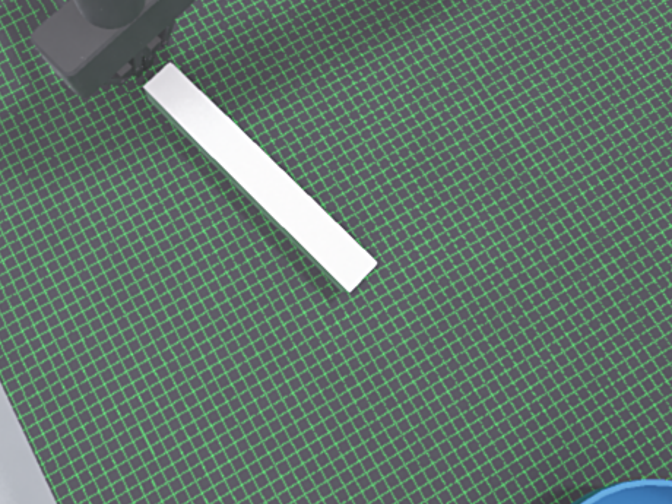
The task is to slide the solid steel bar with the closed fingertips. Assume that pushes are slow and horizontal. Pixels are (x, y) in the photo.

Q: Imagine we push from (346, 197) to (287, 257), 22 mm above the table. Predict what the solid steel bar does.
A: It slides, and turns clockwise by about 25° (seen from above).
